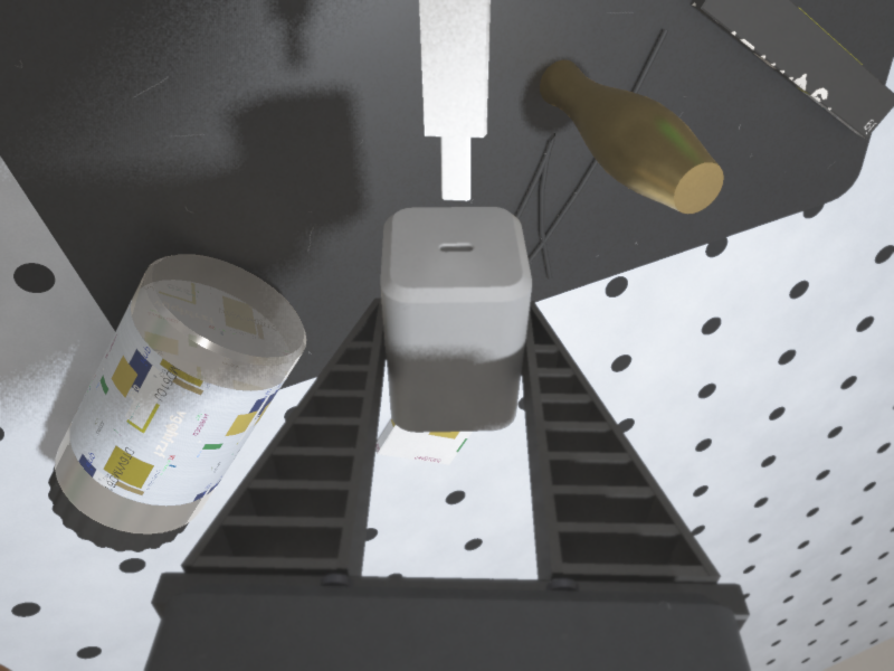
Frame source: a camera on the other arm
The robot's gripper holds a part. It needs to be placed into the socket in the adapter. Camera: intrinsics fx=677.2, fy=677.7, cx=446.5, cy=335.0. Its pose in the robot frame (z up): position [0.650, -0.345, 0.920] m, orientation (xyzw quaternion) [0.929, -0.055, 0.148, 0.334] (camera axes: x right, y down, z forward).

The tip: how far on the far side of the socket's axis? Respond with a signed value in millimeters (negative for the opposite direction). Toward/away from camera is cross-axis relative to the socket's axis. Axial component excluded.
+8
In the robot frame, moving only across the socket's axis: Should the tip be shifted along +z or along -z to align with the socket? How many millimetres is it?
+z, 7 mm
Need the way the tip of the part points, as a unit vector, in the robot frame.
[-0.07, -0.97, 0.23]
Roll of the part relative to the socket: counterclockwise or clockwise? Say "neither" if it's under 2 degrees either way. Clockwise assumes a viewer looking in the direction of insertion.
Clockwise
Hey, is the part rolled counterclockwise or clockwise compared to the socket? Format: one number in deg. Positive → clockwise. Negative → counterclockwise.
+14.1
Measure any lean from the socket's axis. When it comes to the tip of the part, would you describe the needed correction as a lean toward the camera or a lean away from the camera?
Away
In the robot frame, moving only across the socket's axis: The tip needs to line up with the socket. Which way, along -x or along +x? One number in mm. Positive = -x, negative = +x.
+2
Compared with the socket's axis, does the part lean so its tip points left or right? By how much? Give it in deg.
Right, 1.4 degrees
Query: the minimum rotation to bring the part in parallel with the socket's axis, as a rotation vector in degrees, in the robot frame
[17, 0, 5]
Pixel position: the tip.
(456, 199)
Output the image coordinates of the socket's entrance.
(456, 247)
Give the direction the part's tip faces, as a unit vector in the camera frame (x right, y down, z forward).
[0.01, 0.90, 0.44]
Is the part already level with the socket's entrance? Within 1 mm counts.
No
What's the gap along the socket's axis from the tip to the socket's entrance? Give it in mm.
7 mm
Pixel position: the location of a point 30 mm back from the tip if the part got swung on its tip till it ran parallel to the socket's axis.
(458, 63)
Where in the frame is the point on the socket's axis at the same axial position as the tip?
(457, 218)
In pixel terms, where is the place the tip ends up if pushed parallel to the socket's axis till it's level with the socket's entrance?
(455, 227)
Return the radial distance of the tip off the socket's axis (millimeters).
8 mm
